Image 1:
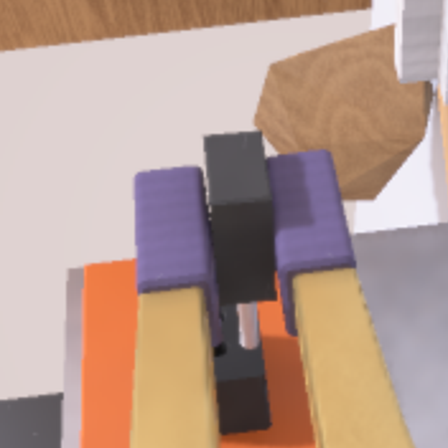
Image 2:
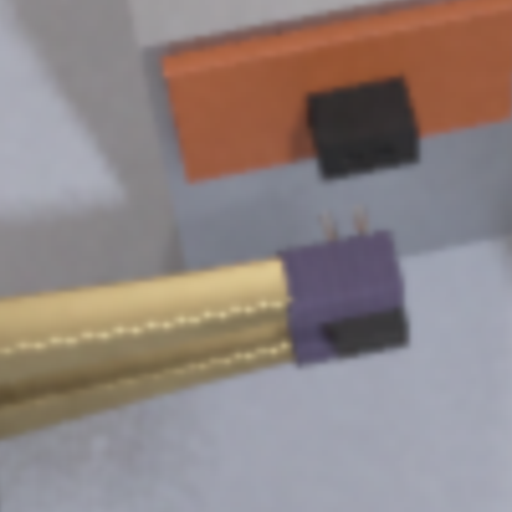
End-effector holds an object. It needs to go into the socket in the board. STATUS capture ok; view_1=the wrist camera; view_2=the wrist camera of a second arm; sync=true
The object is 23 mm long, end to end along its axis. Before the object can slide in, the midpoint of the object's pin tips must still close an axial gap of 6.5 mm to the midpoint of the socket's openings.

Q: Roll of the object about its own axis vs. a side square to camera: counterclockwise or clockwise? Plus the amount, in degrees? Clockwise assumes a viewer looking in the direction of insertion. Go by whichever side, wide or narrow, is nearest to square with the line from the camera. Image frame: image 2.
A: Can't tell exactly from this view: probably between 35 degrees clockwise and 16 degrees counterclockwise. A closer look or another angle would help.
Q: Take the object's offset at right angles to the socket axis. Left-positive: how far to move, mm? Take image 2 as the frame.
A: -6.2 mm
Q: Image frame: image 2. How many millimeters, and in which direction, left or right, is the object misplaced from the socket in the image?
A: 6.2 mm, left
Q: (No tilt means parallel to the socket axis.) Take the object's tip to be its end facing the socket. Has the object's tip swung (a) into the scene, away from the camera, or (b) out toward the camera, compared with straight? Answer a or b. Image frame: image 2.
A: b
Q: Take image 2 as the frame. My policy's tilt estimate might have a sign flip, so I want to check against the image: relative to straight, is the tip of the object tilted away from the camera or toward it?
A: The tip is tilted toward the camera.
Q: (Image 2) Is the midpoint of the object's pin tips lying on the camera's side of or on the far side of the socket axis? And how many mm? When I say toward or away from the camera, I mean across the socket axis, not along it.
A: 3.5 mm to the far side
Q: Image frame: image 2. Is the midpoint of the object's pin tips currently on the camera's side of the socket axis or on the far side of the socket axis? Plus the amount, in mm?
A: 3.5 mm to the far side
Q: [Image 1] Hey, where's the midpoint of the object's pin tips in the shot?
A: [247, 325]
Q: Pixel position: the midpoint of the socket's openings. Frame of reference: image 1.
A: [215, 331]
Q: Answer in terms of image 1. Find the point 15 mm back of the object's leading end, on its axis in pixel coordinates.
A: [240, 227]
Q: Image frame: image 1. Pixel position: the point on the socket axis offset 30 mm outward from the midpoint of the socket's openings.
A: [183, 133]
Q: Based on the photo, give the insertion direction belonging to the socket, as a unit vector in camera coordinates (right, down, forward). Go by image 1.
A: [0.06, 0.72, 0.69]
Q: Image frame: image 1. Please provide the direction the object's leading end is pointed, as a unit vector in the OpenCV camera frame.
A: [0.02, 0.73, 0.69]
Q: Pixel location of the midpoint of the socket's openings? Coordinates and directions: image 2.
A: [369, 155]
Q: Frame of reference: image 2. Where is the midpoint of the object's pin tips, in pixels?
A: [342, 211]
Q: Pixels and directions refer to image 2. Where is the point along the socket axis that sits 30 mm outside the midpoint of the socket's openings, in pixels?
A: [412, 325]
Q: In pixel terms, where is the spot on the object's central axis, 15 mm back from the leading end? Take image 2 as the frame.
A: [362, 297]
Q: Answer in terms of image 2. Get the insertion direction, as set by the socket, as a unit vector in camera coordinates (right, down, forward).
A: [-0.21, -0.86, 0.47]
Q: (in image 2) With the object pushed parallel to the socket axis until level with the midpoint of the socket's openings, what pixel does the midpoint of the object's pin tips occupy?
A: [333, 176]
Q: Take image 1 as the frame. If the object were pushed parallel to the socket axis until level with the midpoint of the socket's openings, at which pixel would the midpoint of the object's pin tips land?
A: [252, 363]
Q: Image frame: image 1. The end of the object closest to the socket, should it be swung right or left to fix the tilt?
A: It should be swung right.
